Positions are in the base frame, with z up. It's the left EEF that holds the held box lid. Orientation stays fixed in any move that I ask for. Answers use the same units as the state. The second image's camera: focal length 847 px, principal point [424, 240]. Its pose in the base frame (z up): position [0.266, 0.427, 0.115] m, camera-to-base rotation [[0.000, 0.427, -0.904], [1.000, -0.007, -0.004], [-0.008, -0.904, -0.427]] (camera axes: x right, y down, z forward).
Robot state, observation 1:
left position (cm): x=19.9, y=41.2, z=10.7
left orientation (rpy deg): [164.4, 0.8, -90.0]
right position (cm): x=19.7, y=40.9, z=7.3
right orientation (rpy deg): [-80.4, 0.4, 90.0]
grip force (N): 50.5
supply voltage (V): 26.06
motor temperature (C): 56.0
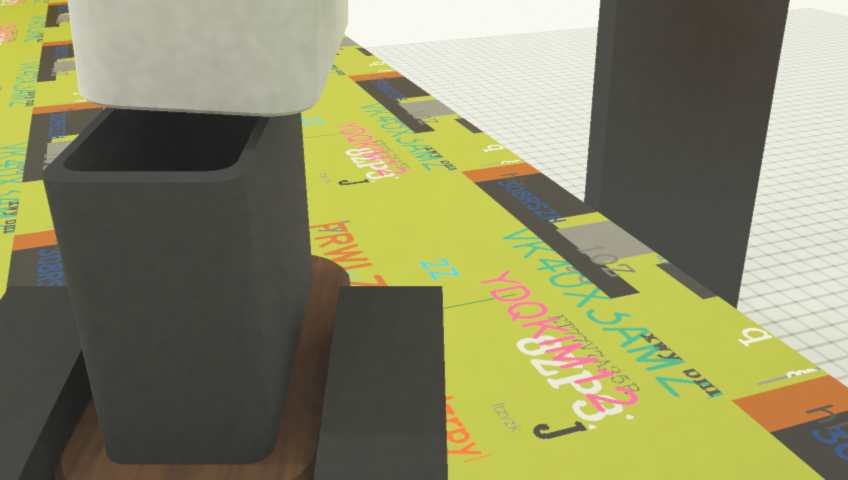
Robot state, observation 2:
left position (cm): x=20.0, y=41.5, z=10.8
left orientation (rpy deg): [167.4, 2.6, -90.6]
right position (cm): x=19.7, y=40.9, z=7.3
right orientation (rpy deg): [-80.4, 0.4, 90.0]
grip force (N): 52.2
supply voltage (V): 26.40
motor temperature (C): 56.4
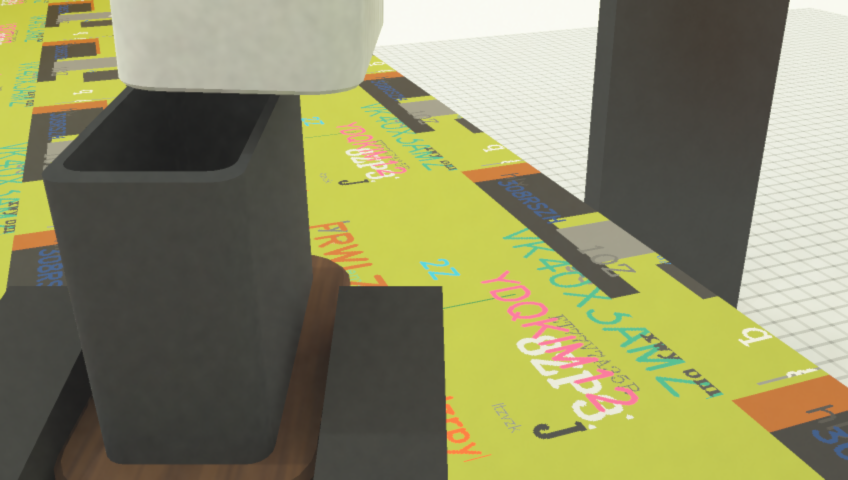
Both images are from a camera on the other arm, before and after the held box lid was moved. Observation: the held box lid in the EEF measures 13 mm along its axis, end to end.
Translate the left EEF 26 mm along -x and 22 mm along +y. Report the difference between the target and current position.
x=-2.6, y=2.2, z=0.0
